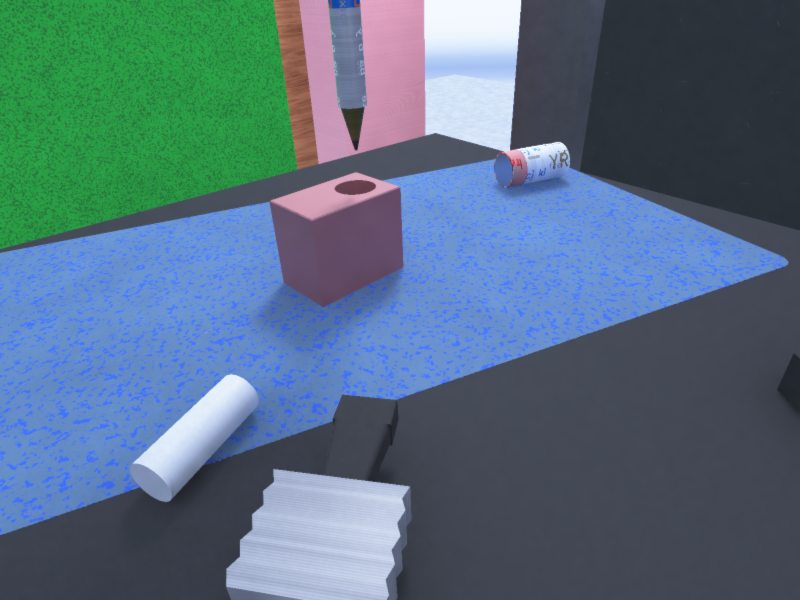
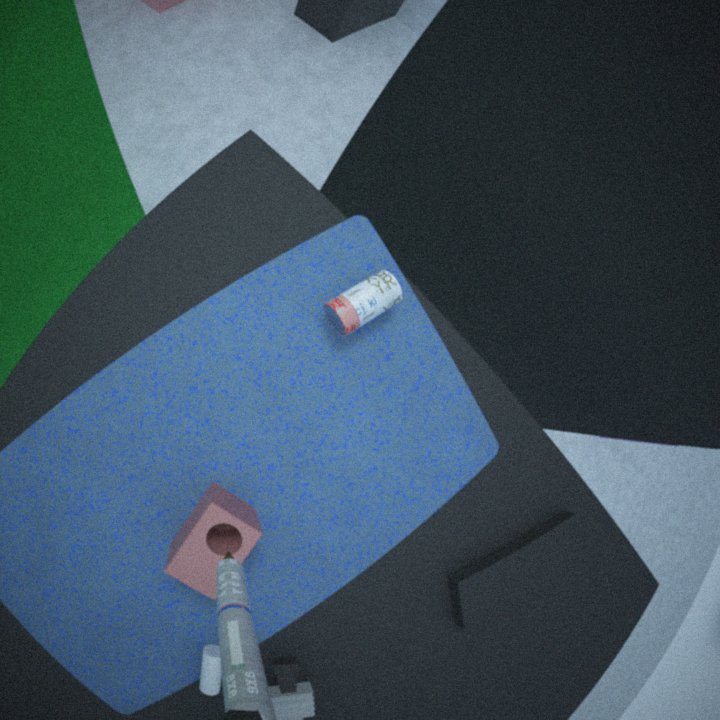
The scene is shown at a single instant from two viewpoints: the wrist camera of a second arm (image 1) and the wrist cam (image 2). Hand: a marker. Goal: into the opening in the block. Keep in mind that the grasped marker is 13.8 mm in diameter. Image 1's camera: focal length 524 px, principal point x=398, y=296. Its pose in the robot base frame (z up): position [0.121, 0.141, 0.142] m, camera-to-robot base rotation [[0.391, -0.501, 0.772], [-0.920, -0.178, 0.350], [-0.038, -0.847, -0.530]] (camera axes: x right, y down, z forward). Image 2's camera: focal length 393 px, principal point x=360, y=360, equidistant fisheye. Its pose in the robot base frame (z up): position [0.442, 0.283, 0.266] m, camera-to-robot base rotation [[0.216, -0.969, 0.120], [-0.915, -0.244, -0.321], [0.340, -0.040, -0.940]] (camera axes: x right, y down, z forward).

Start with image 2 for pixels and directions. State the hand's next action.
It's lined up and straight, so push it straight in.
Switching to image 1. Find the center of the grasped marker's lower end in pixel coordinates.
x=356, y=150
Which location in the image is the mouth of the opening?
x=355, y=187
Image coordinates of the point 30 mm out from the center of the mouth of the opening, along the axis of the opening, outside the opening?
x=350, y=127
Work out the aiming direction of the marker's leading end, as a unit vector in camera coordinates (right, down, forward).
[0.04, 0.85, 0.53]
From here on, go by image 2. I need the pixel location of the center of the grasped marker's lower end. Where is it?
x=228, y=552
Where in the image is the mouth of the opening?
x=224, y=539
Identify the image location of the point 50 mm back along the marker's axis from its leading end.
x=233, y=601
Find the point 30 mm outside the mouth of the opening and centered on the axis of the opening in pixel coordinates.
x=225, y=562
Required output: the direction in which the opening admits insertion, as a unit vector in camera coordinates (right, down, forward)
[-0.34, 0.04, 0.94]
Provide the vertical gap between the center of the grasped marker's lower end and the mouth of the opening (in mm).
19.1 mm
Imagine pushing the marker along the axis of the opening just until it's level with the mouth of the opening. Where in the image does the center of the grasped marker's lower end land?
x=227, y=539
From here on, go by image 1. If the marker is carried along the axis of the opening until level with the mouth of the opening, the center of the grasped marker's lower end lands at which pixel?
x=359, y=186
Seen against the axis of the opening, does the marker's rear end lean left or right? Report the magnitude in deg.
0°
